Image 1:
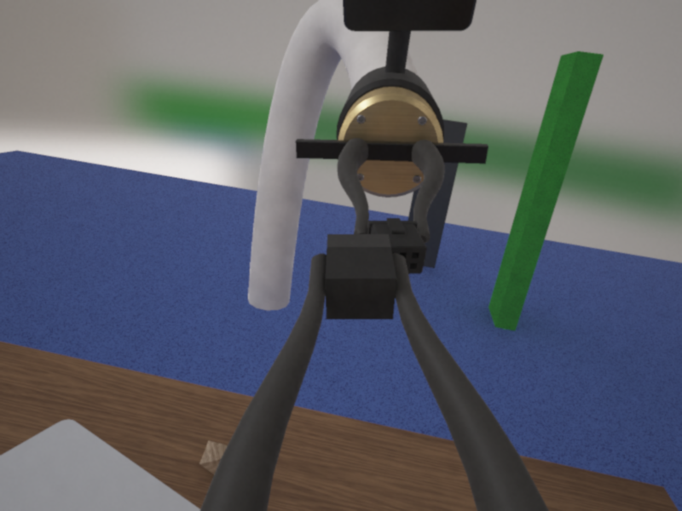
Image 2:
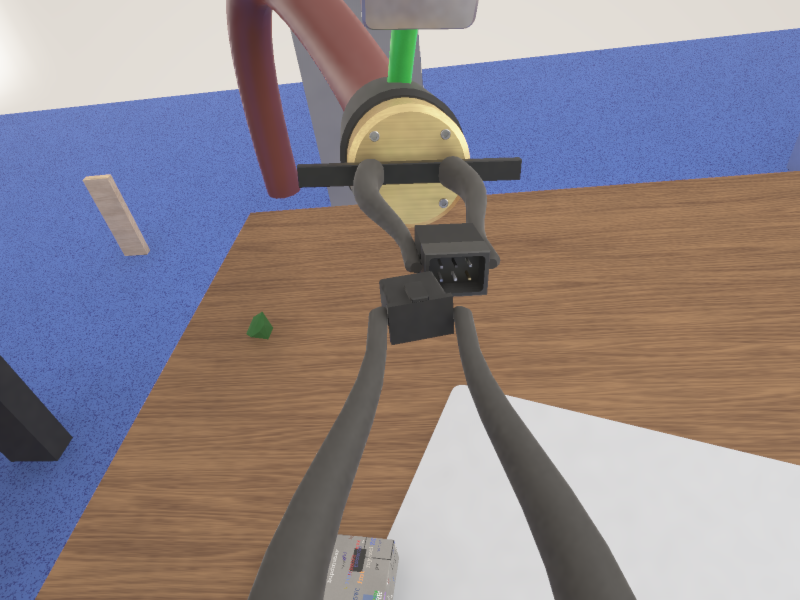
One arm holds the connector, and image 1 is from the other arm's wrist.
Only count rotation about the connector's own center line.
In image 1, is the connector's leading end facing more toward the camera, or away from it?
toward
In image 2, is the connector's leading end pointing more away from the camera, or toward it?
away
